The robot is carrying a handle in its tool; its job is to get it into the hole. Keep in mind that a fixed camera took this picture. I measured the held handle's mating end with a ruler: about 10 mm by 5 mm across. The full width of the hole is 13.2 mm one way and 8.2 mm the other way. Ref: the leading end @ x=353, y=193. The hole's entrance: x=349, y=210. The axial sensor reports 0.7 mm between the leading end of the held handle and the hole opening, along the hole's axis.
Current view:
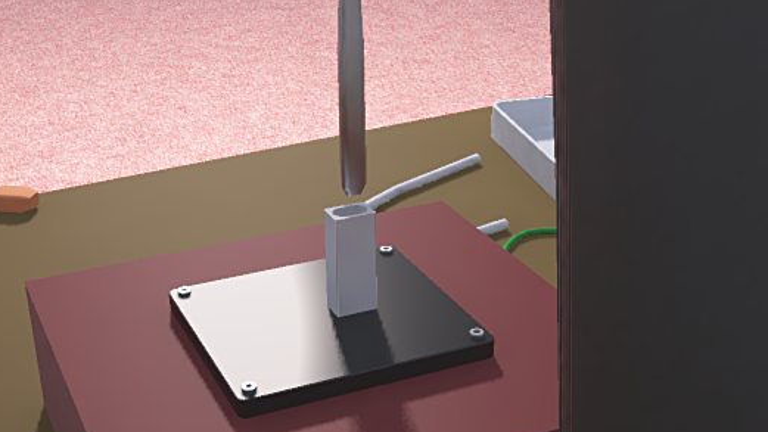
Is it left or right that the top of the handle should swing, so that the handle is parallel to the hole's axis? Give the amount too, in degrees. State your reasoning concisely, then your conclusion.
Leading end at x=353, y=193
50 mm back along its center line: x=351, y=62
If it were straight, that would be at x=351, y=62
The difference has a component of 0.2 px left
At about 2.84 px/mm, that's 0.2 / 2.84 = 0.1 mm
Its top leans asin(0.1 / 50) = 0° that way
=> 0°
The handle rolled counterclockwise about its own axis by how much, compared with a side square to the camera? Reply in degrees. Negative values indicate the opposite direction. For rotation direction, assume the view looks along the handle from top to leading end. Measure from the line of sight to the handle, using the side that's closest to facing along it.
23
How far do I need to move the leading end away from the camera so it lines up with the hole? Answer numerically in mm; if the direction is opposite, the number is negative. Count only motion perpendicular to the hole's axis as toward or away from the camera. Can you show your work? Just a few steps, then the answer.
Leading end at x=353, y=193, hole at x=349, y=210
Gap along the axis ≈ 0.7 mm
Pushed straight in, it lands at x=353, y=195
Its miss has a component of 15.1 px away from the camera
Scale that way ≈ 1.08 px/mm
Offset = 15.1 / 1.08 = 14.0 mm
=> -14.0
